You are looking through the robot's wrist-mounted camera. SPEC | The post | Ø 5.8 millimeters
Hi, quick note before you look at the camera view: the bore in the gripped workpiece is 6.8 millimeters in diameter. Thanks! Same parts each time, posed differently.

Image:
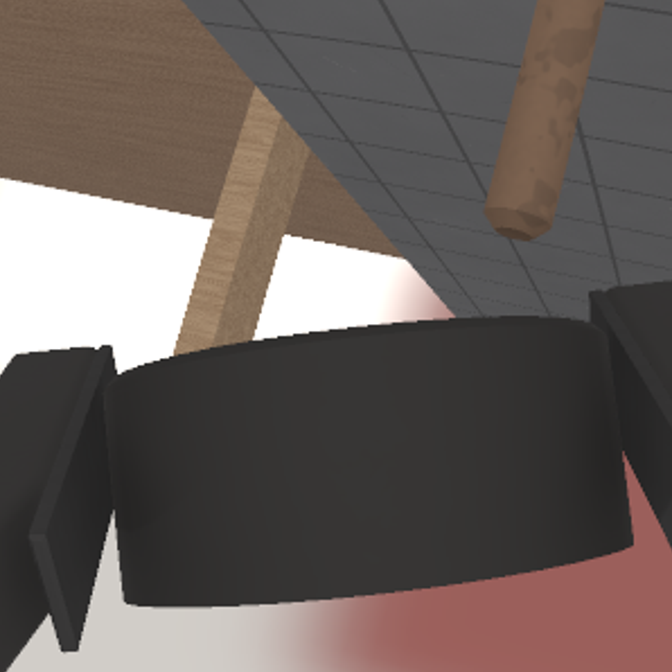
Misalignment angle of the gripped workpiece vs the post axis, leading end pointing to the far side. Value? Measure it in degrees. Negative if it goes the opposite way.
-1
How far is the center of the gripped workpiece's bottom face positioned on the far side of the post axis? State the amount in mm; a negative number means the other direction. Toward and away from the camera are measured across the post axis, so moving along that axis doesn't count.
2.9
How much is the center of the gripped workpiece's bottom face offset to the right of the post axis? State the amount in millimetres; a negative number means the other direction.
-9.9

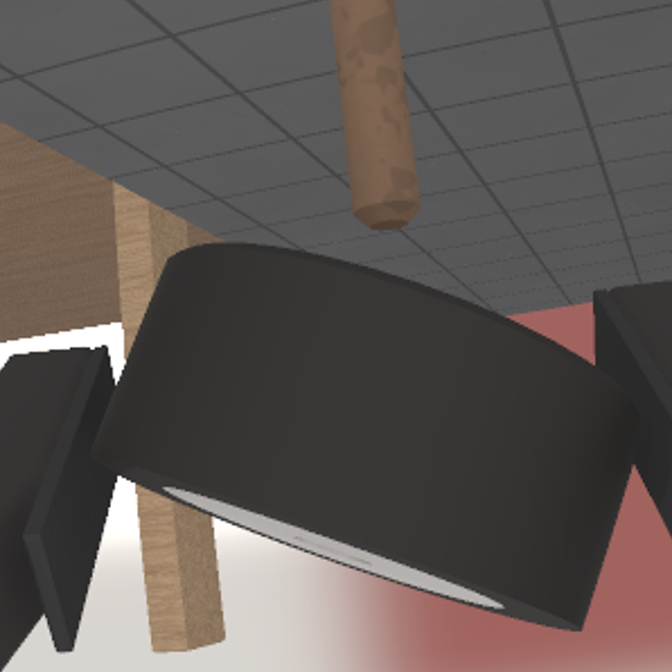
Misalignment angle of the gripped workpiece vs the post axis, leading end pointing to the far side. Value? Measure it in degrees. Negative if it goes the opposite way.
6
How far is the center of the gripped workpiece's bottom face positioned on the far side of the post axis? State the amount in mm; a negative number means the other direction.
-0.1
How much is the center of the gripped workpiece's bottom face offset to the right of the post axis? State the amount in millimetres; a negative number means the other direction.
0.0
